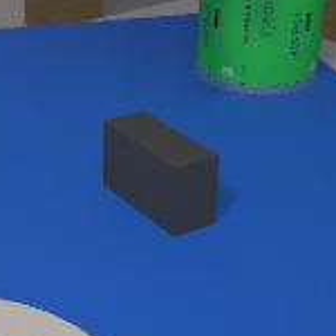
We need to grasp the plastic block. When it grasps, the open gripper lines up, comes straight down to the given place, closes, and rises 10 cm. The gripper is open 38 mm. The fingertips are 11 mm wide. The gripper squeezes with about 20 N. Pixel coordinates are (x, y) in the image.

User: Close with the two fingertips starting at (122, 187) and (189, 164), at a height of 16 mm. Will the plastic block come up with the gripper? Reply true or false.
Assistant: true
